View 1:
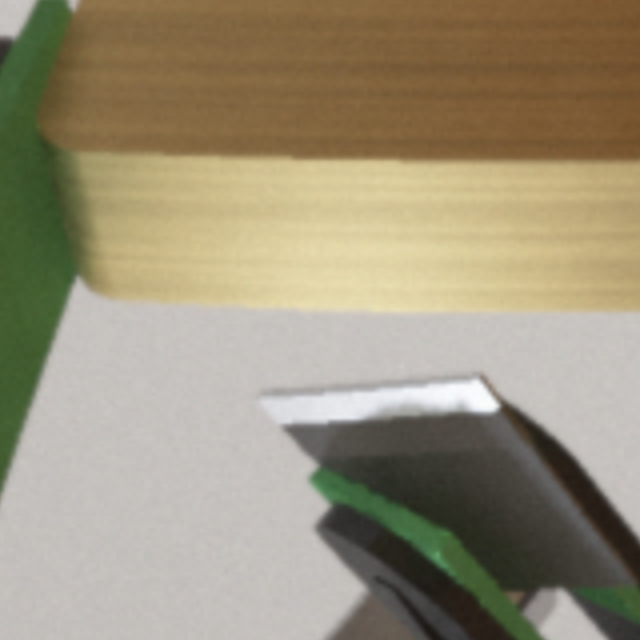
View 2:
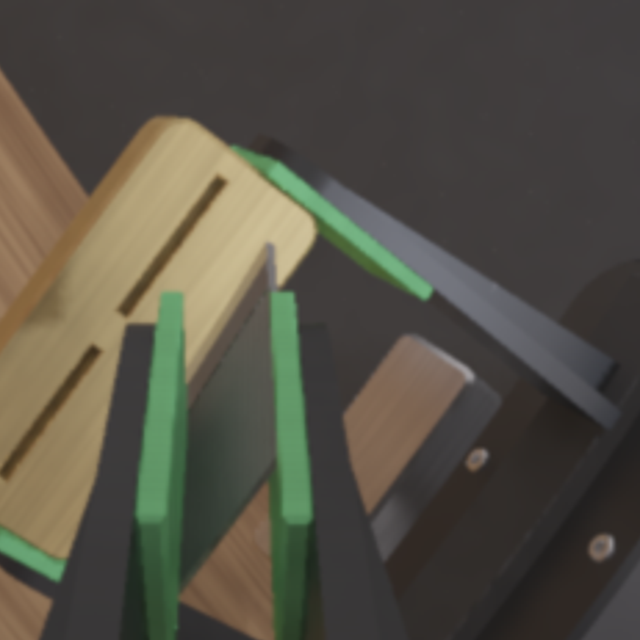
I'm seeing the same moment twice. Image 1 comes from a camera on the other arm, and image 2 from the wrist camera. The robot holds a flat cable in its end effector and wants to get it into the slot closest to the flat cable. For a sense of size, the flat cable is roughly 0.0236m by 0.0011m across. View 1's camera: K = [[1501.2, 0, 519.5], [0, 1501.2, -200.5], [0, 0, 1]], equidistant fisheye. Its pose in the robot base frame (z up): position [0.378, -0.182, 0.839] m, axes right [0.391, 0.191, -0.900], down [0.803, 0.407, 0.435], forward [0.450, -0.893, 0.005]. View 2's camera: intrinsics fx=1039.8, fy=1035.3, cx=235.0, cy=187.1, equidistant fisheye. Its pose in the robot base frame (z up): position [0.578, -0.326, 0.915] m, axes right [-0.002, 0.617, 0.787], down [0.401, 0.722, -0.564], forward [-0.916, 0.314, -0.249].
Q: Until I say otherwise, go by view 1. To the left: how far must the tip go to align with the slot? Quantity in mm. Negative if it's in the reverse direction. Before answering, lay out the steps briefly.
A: Tip at (364, 387), slot at (308, 152)
Gap along the axis ≈ 25.1 mm
Pushed straight in, it lands at (342, 194)
Its miss has a component of 28.9 px to the right
Scale that way ≈ 12.56 px/mm
Offset = 28.9 / 12.56 = 2.3 mm
So: 2.3
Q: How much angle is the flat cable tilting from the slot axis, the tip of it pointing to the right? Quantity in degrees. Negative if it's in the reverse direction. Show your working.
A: Tip at (364, 387)
30 mm back along its center line: (504, 554)
If it were straight, that would be at (386, 555)
The difference has a component of 115.6 px to the right
At about 9.72 px/mm, that's 115.6 / 9.72 = 11.9 mm
Its tail end leans asin(11.9 / 30) = 23° that way, so its tip points to the left
So: -23
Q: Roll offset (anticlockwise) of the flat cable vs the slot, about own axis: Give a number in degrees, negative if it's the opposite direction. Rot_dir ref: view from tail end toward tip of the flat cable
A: 12
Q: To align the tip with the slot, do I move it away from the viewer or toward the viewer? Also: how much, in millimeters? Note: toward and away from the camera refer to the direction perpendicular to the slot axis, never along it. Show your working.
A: View 1: tip at (364, 387), slot at (308, 152)
View 2: tip at (222, 318), slot at (171, 246)
Let g be the gap along the axis, d the offset away from view 1's camera, and s the offset to the right in view 1
s ≈ 2.3 mm
In view 1 it looks 21.8 mm out along the axis: 0.73 g - 0.69 d + 0.01 s = 21.8
In view 2 it looks 10.2 mm out along the axis: 0.22 g - 0.97 d - 0.14 s = 10.2
Solving: g = 24.9 mm, d = -5.2 mm
So: 5.2 mm away
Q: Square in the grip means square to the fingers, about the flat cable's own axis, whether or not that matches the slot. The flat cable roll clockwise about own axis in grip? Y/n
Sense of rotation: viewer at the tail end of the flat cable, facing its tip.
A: Yes
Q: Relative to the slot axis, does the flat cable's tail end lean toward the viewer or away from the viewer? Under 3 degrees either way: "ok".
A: Toward
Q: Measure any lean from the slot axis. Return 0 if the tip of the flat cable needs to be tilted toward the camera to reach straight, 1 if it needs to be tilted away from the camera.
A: 0
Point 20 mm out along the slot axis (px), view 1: (329, 311)
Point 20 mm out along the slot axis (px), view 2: (200, 268)
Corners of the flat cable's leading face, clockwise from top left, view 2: (266, 240), (274, 244), (183, 389), (175, 386)
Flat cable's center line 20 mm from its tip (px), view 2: (221, 421)
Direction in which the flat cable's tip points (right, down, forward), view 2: [0.00, -0.43, 0.90]
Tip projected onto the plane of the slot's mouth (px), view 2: (184, 283)
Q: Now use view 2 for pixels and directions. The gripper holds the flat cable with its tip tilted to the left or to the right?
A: The tip is tilted to the right.
